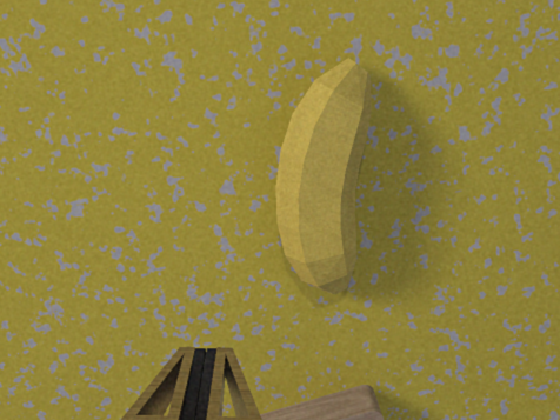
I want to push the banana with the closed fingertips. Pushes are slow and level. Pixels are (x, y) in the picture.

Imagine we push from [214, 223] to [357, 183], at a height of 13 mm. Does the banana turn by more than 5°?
Yes
